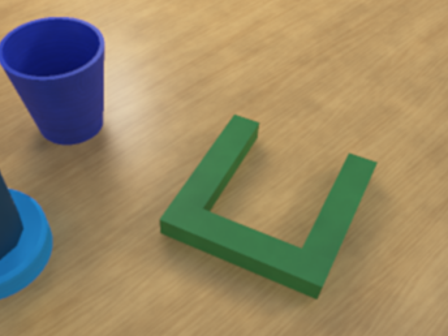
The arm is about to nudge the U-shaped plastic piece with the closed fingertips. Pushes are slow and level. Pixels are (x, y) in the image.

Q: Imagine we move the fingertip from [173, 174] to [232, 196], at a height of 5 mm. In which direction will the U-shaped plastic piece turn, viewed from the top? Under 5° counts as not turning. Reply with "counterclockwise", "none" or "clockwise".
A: none
